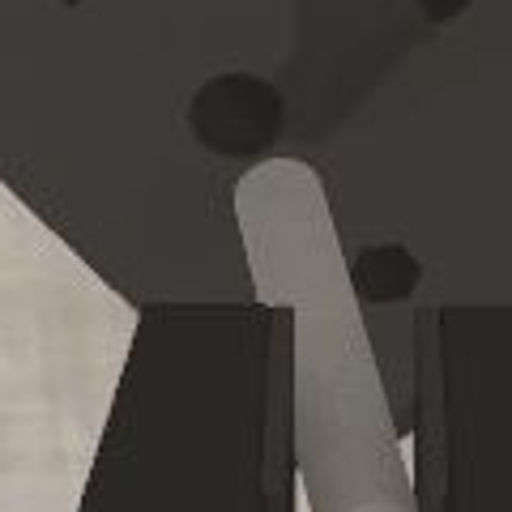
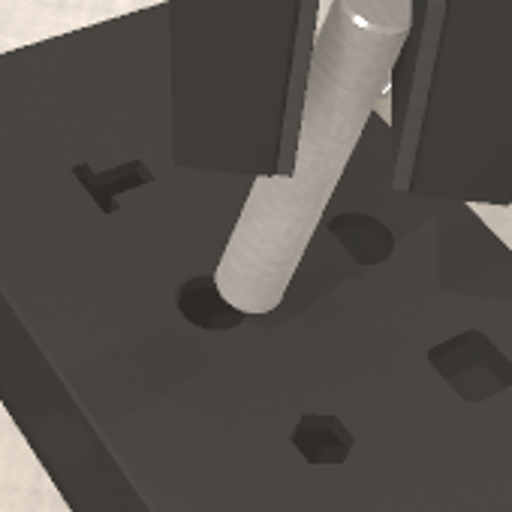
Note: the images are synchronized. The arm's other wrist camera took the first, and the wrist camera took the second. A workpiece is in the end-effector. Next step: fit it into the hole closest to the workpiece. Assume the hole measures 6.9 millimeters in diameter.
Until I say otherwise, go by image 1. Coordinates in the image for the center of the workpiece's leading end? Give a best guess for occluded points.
(277, 192)
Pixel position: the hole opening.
(238, 117)
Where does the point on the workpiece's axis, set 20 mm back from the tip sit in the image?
(322, 359)
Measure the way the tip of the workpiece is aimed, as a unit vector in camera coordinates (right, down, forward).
[-0.19, -0.64, 0.75]
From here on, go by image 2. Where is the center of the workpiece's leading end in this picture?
(248, 286)
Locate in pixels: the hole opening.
(213, 300)
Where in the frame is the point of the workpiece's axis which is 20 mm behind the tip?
(310, 149)
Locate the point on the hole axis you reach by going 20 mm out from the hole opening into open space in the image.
(240, 153)
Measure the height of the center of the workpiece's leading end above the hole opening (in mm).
6.1
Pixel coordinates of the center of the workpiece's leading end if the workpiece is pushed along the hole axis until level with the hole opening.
(239, 328)
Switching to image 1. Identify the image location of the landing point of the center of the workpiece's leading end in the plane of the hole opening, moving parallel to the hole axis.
(276, 151)
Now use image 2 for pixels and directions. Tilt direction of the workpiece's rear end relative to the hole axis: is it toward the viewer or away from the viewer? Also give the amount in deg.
3 degrees toward
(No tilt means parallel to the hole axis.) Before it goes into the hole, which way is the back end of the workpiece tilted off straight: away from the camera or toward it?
The back end is tilted 3° toward the camera.
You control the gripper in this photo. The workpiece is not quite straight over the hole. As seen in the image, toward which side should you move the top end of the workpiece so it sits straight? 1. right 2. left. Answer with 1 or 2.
2
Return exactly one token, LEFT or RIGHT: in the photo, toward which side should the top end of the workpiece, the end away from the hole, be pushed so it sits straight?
LEFT
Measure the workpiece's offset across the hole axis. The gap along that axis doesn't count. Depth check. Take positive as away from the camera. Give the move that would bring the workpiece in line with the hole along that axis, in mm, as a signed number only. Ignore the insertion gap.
+2.8
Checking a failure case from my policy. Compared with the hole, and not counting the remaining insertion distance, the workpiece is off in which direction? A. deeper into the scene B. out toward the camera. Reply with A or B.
B
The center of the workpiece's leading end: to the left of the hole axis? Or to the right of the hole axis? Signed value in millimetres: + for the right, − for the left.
3.0
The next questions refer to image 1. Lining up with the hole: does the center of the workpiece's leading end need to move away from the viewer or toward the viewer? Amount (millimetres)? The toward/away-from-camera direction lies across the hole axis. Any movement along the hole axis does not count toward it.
3.0 mm toward
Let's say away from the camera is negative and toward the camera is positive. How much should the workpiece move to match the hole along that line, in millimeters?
+3.0 mm
